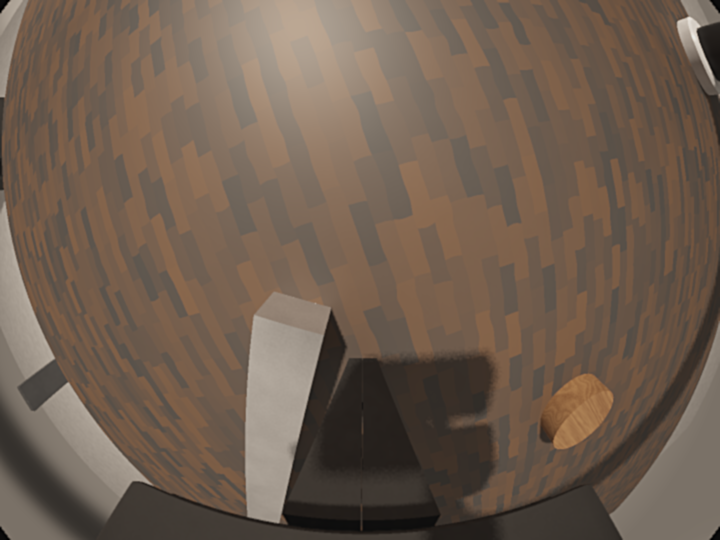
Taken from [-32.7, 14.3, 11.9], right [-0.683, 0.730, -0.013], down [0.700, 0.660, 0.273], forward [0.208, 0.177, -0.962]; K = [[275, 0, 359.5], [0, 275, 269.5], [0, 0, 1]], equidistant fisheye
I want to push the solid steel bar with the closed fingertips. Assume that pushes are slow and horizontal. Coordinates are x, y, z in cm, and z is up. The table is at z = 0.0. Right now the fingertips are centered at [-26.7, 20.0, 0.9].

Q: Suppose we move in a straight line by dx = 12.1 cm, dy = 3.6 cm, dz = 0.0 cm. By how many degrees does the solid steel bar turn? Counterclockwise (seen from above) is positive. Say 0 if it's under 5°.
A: 0

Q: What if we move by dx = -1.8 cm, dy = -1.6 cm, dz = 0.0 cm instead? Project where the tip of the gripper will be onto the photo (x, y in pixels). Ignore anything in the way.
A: [364, 328]
